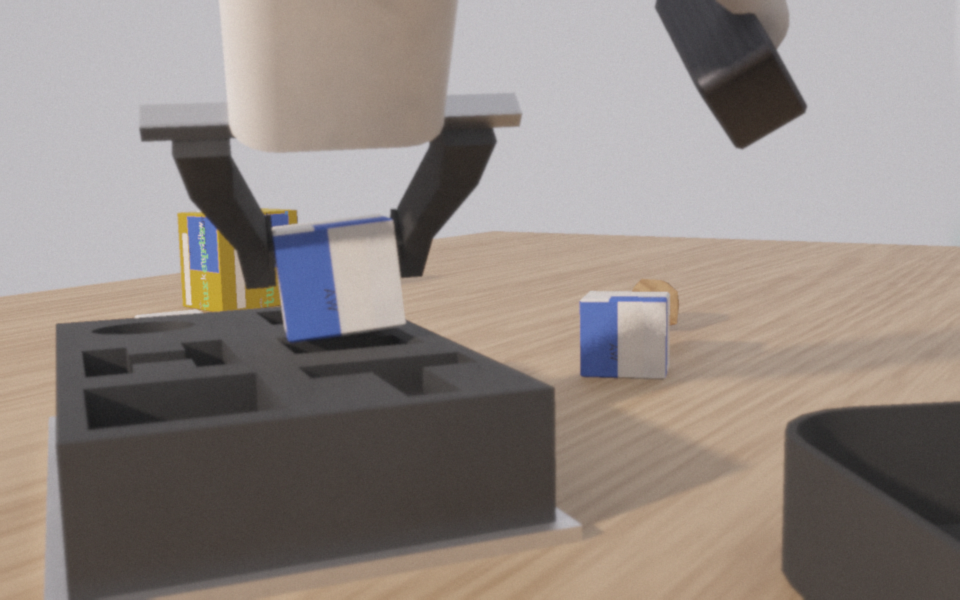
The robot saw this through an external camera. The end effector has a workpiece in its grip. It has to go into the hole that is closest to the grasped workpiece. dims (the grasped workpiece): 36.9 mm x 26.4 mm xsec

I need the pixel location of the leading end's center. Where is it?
(344, 328)

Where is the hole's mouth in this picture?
(349, 340)

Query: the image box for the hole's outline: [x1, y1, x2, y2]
[282, 329, 418, 352]

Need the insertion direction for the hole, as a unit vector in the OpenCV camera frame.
[0.02, 0.99, 0.14]

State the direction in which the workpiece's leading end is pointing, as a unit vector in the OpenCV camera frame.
[0.11, 0.98, 0.16]

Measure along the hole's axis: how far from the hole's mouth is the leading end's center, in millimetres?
2.8 mm

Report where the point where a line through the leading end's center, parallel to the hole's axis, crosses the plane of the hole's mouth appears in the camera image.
(344, 336)

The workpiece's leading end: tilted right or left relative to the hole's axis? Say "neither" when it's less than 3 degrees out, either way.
right

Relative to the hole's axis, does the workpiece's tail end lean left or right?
left

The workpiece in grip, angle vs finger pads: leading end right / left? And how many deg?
4 degrees right

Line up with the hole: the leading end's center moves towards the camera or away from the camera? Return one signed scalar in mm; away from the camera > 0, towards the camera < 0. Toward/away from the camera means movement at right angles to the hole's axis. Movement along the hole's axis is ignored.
-6.2

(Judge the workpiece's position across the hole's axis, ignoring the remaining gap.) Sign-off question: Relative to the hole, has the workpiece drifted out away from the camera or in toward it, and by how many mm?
Out away from the camera, 6.2 mm

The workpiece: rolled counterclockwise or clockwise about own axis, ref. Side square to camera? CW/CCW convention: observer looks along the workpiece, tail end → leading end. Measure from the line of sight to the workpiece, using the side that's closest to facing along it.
counterclockwise

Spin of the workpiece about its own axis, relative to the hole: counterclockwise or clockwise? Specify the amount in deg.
9 degrees clockwise

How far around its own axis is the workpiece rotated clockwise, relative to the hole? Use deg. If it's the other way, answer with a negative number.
9
